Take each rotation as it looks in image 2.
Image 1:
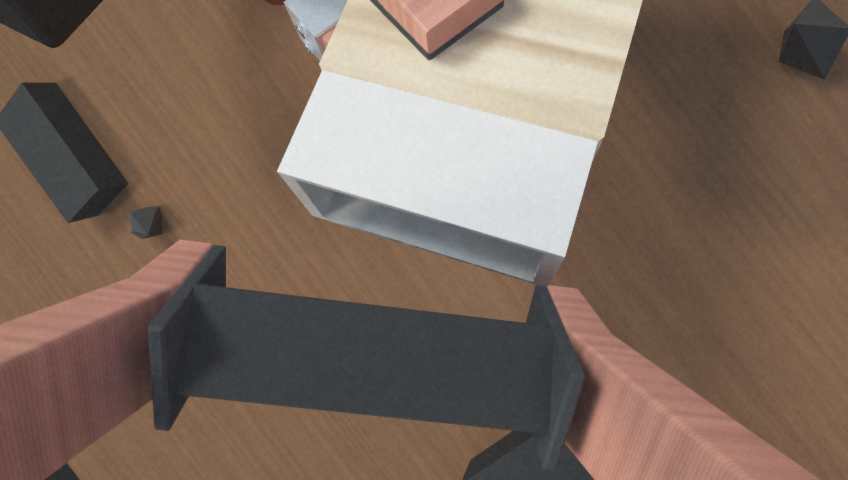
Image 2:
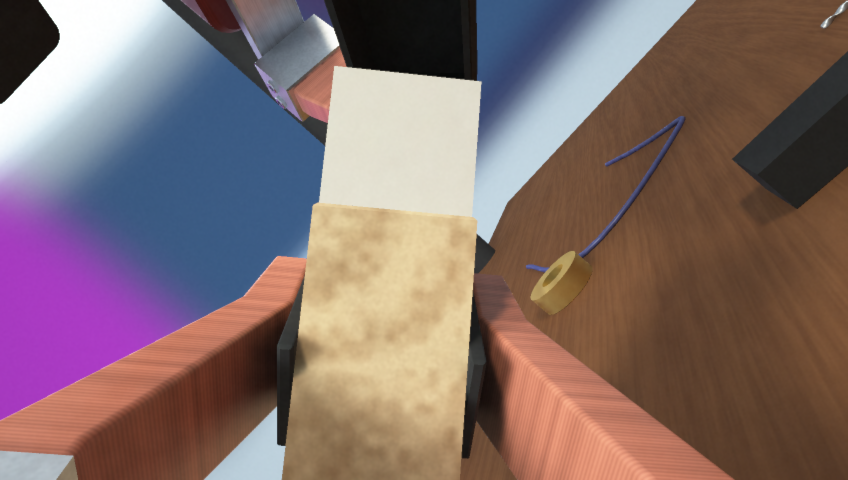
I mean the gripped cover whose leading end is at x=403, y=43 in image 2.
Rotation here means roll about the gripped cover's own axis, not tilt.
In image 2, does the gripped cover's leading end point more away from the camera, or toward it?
toward
